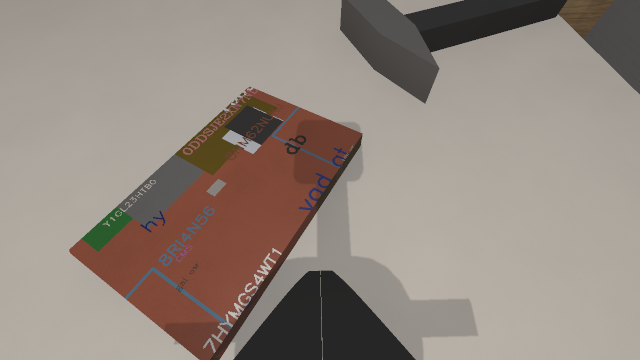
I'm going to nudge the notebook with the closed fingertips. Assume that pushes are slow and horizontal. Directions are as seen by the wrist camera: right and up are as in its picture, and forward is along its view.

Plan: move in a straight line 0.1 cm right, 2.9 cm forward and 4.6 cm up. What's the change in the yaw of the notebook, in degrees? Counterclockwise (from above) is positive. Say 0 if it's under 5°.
11

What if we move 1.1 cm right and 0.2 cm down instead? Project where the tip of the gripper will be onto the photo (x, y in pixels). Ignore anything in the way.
[345, 278]

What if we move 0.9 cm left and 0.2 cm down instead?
[299, 278]

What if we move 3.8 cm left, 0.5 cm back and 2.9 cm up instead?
[230, 209]

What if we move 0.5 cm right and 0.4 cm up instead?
[332, 266]
